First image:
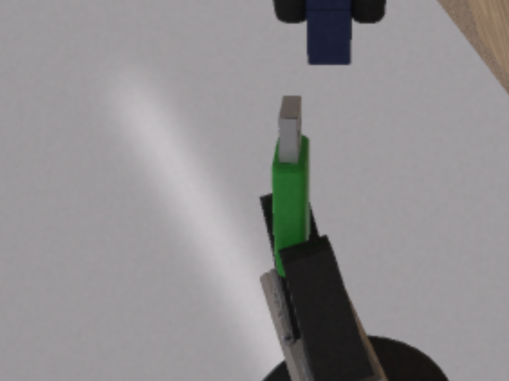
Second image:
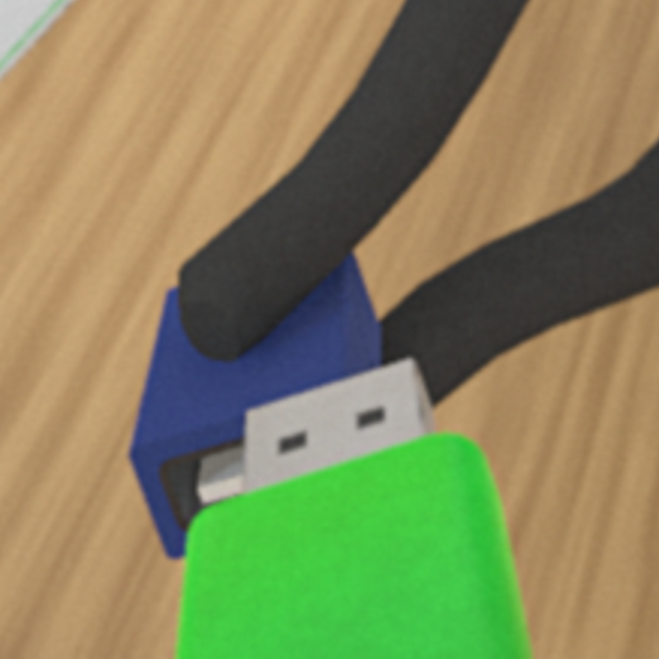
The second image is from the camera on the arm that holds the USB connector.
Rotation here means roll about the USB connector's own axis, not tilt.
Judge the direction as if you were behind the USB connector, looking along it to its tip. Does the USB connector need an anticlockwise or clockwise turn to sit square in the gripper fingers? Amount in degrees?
Clockwise, 18 degrees
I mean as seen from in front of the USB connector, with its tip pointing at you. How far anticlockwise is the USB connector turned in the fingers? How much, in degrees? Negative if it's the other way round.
-18
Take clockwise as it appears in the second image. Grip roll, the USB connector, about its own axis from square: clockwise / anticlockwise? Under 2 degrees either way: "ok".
Anticlockwise
